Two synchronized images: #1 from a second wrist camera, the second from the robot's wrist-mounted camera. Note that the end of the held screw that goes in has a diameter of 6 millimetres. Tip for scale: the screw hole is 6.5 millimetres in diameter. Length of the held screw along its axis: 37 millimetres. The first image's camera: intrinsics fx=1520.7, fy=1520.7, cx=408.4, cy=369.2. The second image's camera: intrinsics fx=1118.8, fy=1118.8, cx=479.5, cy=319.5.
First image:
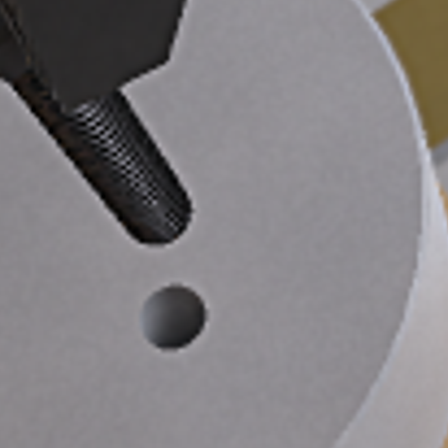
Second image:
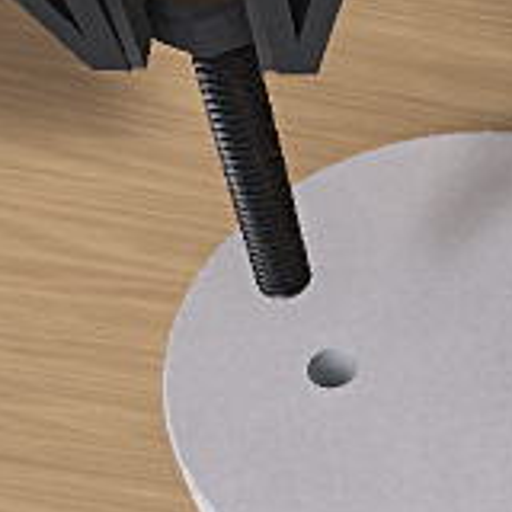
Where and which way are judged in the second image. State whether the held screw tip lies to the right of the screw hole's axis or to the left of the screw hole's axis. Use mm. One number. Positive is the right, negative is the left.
-2.9
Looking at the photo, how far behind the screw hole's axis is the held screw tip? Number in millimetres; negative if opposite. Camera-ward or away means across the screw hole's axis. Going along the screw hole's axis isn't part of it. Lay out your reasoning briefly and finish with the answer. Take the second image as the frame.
The second image: tip at (284, 280), screw hole at (333, 367)
The first image: tip at (159, 214), screw hole at (172, 317)
Let g be the gap along the axis, d the offset away from the second image's camera, and s the offset to the right in the second image
s ≈ -2.9 mm
In the second image it looks 10.3 mm out along the axis: 0.64 g + 0.77 d + 0.01 s = 10.3
In the first image it looks 4.5 mm across the axis (right is positive): -0.97 d - 0.23 s = 4.5
Solving: g = 20.9 mm, d = -4.0 mm
Answer: -4.0
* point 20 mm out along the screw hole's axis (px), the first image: (106, 237)
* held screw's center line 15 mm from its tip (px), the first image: (100, 133)
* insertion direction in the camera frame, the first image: [0.13, 0.30, 0.95]
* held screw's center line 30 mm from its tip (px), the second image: (222, 47)
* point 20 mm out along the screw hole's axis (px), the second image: (306, 255)
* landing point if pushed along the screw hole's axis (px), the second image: (316, 397)
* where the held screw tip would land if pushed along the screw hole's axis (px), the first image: (221, 301)
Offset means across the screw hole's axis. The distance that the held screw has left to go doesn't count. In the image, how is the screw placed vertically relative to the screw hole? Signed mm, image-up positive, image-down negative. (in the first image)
+1.4 mm
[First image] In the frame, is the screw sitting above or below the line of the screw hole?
Above
